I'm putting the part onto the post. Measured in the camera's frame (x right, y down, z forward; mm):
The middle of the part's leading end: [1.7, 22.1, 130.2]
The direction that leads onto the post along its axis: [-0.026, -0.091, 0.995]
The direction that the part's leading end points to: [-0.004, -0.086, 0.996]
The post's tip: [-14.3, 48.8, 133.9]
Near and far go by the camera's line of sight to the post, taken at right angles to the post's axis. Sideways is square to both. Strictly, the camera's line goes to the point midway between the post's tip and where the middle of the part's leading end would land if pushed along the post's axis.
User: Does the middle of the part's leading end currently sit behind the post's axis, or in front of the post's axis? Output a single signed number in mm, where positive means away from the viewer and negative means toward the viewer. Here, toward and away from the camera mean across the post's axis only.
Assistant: -27.8

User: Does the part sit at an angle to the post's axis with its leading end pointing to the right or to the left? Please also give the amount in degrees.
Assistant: right, 1 degree

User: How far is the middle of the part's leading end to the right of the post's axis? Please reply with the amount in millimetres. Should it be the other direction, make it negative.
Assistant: +14.3

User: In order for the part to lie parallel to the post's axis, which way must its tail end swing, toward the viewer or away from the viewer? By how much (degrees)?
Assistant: 0 degrees
